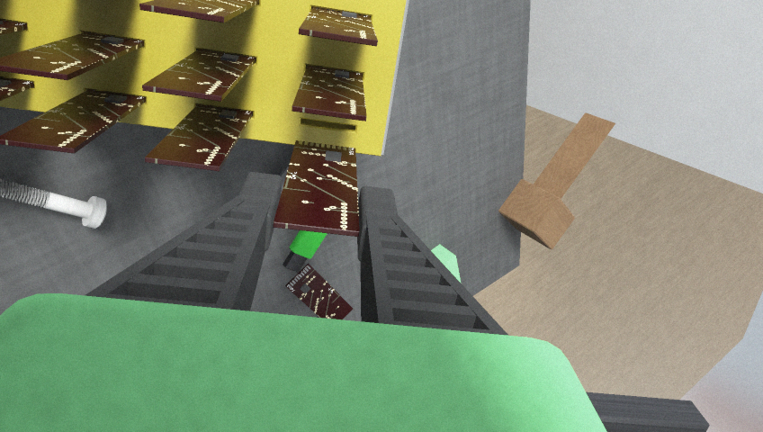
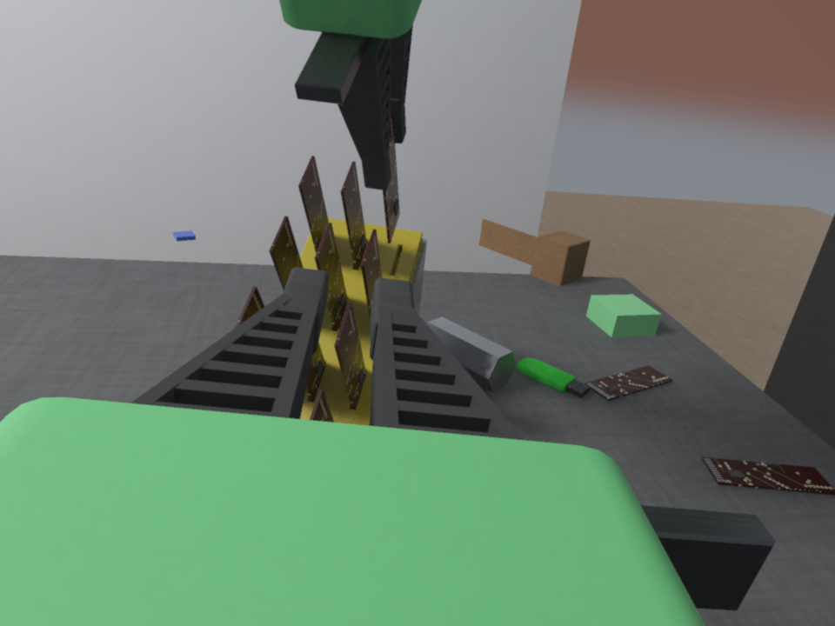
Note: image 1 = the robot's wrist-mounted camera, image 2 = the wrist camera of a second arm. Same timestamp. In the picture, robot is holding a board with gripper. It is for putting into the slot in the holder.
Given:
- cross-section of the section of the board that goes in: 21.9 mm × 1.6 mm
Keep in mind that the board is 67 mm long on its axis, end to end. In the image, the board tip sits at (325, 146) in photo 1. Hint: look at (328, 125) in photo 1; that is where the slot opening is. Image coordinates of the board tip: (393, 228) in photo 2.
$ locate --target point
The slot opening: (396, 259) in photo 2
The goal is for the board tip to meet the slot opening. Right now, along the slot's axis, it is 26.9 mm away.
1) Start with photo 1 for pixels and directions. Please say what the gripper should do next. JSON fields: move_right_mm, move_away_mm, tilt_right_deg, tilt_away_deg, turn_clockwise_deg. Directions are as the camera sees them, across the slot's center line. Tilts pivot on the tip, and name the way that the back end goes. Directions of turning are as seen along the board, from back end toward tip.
{"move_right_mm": 0.0, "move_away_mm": 0.1, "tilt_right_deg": 0, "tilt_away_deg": 0, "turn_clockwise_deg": 0}
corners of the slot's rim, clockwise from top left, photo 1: (300, 118), (356, 126), (355, 132), (300, 124)
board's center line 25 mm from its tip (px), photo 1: (323, 170)
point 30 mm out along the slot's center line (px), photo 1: (325, 149)
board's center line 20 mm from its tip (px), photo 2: (391, 202)
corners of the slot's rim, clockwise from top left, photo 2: (398, 244), (403, 244), (394, 275), (389, 274)
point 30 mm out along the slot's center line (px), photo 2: (393, 224)
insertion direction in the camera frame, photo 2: [0.02, 0.55, 0.84]
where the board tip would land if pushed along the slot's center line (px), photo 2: (396, 259)
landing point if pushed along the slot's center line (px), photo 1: (328, 125)
